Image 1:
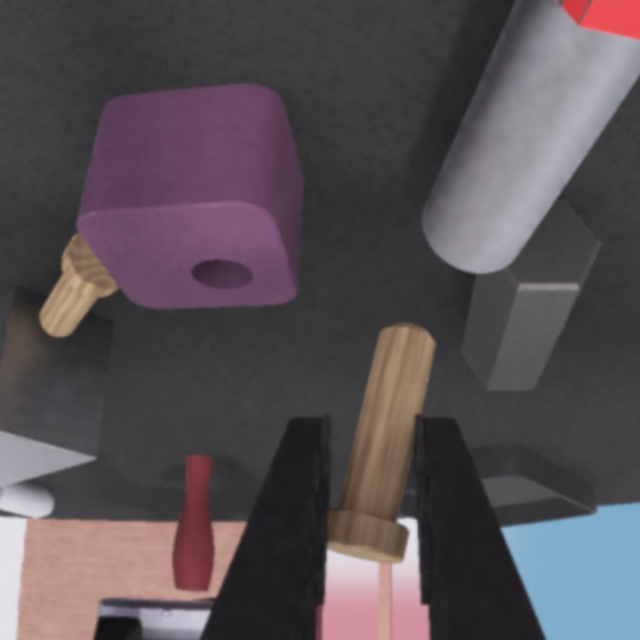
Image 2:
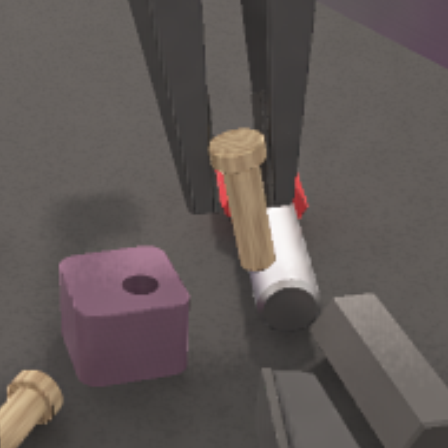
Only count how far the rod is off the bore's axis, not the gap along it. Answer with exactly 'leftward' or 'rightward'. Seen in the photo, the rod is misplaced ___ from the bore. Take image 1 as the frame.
rightward
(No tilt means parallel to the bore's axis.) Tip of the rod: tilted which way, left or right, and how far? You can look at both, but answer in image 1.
13° to the right
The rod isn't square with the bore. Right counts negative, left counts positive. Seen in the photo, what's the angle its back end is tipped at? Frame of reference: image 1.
13°
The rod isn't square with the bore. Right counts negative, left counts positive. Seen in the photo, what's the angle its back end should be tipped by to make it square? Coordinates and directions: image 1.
-13°
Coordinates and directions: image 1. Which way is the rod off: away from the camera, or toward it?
away
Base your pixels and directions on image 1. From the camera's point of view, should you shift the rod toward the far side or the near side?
The near side
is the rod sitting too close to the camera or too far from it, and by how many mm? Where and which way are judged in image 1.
too far from the camera, 5 mm
